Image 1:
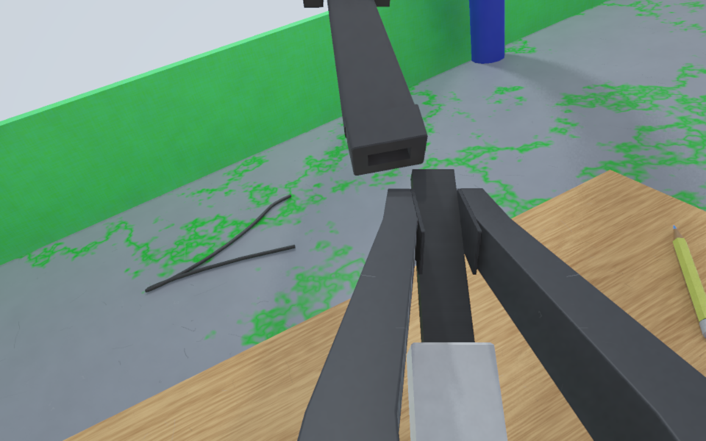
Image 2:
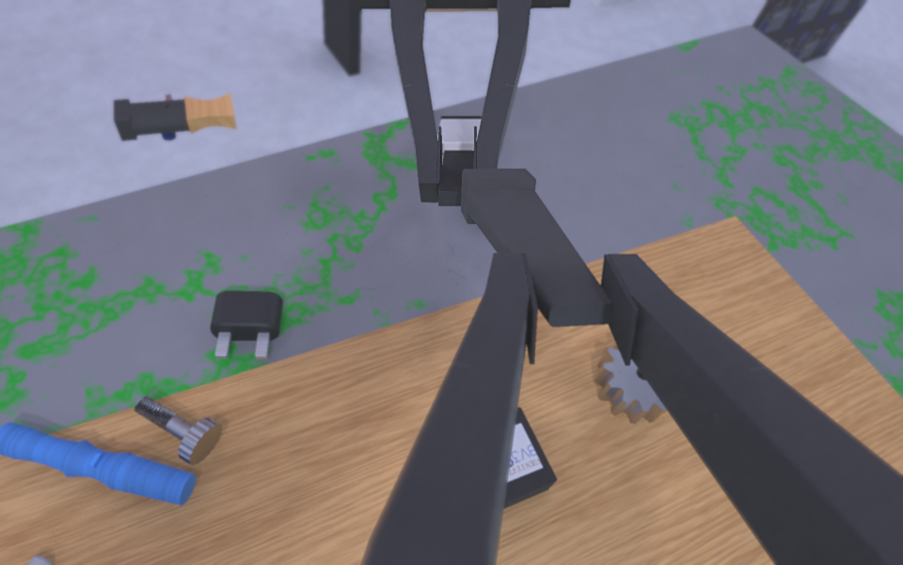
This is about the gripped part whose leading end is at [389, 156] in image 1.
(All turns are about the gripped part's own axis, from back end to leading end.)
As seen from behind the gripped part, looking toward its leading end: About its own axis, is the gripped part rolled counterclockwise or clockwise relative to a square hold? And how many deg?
2° clockwise
